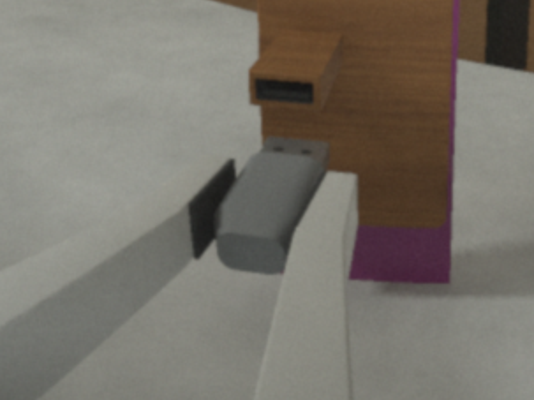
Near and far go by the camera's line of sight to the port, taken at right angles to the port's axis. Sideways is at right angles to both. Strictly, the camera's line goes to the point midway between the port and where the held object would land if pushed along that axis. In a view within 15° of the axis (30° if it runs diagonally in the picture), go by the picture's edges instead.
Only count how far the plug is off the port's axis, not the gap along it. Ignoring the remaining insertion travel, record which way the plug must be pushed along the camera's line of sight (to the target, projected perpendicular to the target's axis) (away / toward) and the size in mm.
Toward, 4 mm
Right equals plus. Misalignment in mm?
8 mm
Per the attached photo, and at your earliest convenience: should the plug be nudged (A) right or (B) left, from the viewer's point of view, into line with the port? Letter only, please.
B
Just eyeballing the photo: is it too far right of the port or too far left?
It's too far right.
